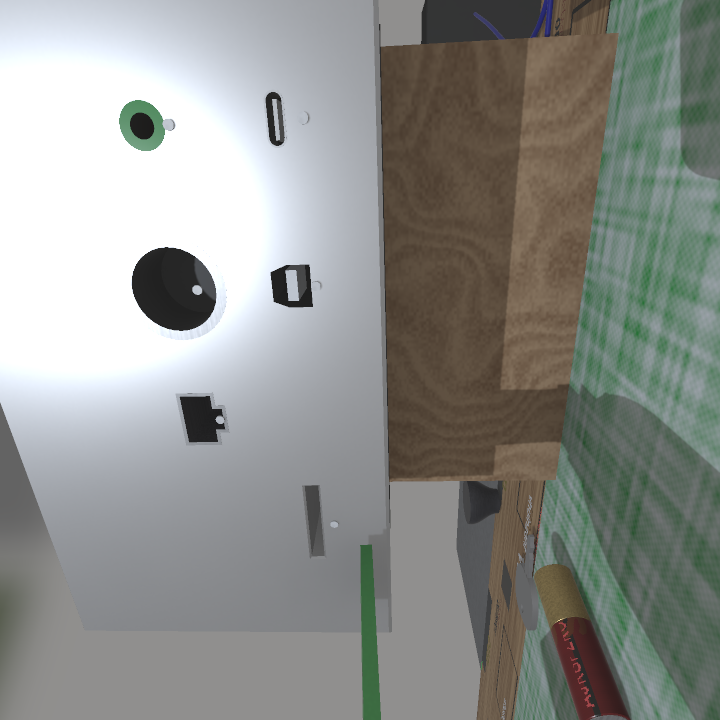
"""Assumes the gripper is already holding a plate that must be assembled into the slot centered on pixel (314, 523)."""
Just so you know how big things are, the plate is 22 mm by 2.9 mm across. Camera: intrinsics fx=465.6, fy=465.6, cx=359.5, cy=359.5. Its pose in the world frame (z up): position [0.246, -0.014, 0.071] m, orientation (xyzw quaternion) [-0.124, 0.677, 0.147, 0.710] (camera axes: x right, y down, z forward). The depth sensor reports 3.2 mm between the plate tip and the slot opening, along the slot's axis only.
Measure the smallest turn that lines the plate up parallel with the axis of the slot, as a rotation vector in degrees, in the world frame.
[0, 3, -1]
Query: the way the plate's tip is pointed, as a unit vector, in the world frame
[1.00, 0.02, 0.05]
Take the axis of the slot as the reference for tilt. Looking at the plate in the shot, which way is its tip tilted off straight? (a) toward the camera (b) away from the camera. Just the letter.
b
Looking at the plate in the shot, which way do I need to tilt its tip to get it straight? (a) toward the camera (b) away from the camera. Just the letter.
a
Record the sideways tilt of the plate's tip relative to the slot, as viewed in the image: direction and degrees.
Left, 2.9°
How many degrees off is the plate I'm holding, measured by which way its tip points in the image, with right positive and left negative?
-2.9°
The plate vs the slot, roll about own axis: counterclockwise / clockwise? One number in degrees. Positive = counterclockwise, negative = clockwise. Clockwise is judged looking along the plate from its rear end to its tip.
-1.9
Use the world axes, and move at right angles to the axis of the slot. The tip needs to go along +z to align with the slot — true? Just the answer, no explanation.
yes
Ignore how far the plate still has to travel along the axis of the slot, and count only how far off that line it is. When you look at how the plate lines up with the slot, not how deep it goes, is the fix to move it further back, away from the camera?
No
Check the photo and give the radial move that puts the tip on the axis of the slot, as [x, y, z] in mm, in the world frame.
[0.0, -15.0, 12.5]
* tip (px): [366, 578]
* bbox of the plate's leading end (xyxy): [360, 544, 371, 610]
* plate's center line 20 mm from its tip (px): [368, 651]
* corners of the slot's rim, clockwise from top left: [304, 487], [318, 486], [324, 557], [311, 557]
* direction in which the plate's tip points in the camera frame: [-0.01, -0.36, 0.93]
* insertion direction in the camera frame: [0.04, -0.38, 0.93]
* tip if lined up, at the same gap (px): [313, 532]
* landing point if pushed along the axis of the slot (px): [366, 568]
